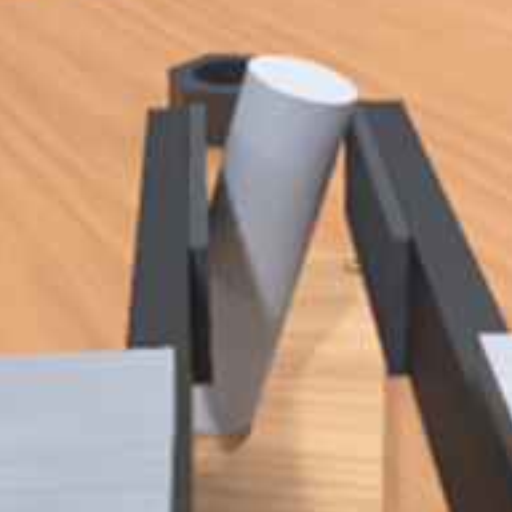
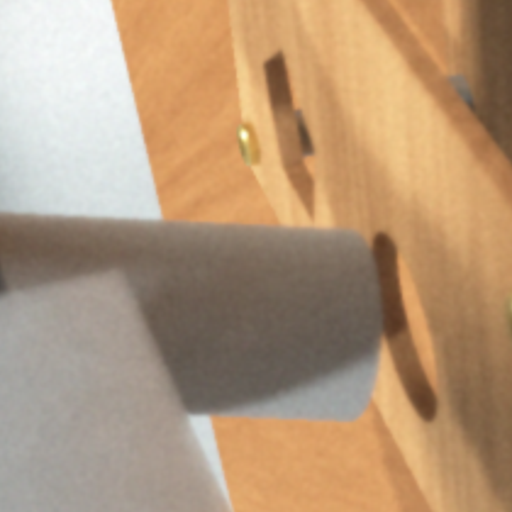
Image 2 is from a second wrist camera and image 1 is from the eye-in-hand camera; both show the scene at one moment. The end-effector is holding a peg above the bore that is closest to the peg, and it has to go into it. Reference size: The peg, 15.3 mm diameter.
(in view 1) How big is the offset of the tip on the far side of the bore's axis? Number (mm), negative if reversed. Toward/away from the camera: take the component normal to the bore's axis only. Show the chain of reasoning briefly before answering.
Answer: View 1: tip at (206, 398), bore at (200, 423)
View 2: tip at (348, 324), bore at (403, 326)
Let g be the gap along the axis, d the offset away from view 1's camera, and s the offset to the right in view 1
s ≈ 1.0 mm
In view 1 it looks 3.6 mm out along the axis: 0.8 g + 0.6 d = 3.6
In view 2 it looks 4.1 mm out along the axis: 0.98 g + 0.19 d - 0.1 s = 4.1
Solving: g = 4.2 mm, d = 0.4 mm
Answer: +0.4
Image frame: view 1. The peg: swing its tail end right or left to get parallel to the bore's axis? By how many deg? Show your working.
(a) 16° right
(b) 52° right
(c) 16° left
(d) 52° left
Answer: Tip at (206, 398)
50 mm back along its center line: (298, 94)
If it were straight, that would be at (196, 84)
The difference has a component of 101.8 px right
At about 7.33 px/mm, that's 101.8 / 7.33 = 13.9 mm
Its tail end leans asin(13.9 / 50) = 16° that way, so its tip points left
Answer: c
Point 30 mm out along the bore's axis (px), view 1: (194, 244)
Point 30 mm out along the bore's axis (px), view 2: (38, 403)
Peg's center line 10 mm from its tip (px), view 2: (226, 319)
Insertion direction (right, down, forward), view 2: [0.98, -0.21, -0.02]
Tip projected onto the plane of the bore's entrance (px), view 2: (401, 313)
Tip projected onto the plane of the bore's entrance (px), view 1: (207, 422)
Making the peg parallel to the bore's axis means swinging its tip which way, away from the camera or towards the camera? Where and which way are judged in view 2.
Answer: Towards
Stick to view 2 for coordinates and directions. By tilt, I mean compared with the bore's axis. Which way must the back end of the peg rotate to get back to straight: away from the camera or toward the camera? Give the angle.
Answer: Away from the camera, 8°
